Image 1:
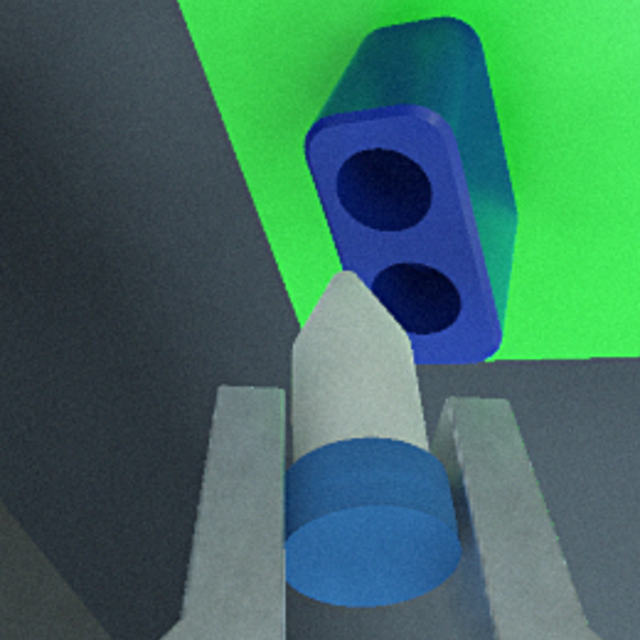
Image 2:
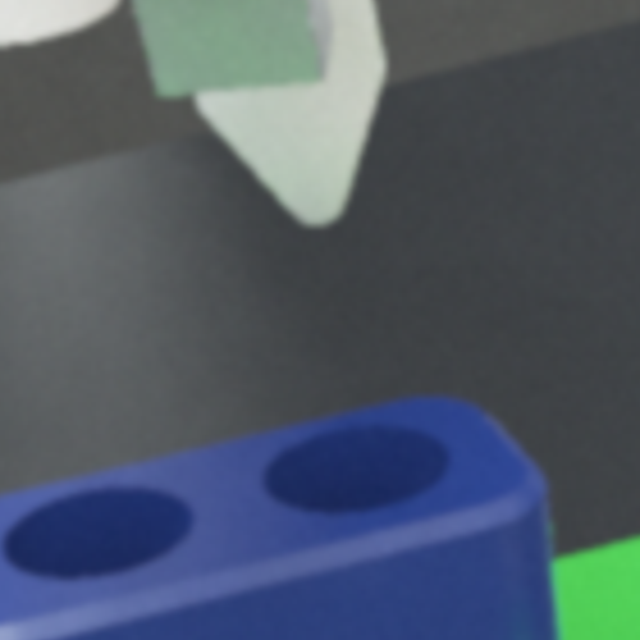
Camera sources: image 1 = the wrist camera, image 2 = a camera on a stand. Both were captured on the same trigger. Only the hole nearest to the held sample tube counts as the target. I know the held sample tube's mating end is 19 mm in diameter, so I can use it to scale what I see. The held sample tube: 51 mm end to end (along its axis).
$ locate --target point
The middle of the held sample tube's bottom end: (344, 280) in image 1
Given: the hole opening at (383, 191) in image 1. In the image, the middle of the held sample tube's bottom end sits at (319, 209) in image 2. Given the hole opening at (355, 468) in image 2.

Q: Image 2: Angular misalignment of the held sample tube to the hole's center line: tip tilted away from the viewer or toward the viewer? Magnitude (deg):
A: 18° away

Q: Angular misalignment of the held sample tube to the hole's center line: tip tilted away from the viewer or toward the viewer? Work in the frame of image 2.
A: Away

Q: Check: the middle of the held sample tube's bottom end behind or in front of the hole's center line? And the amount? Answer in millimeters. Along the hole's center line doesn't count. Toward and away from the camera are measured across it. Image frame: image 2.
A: 0.7 mm behind

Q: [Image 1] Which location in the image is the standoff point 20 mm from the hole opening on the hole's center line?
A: (361, 248)

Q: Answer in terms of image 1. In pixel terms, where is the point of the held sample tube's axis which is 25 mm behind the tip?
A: (355, 394)

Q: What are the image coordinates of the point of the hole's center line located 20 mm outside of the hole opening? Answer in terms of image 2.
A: (333, 294)

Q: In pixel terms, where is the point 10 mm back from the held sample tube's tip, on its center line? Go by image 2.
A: (302, 133)

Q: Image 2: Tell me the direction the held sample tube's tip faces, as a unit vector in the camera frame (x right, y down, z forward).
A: [0.16, 0.81, 0.56]

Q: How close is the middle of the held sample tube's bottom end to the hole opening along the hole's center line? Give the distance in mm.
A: 29.2 mm

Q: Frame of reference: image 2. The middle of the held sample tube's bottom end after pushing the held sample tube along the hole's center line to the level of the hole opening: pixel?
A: (352, 465)

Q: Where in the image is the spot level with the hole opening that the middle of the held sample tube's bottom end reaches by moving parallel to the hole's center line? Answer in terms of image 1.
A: (380, 192)
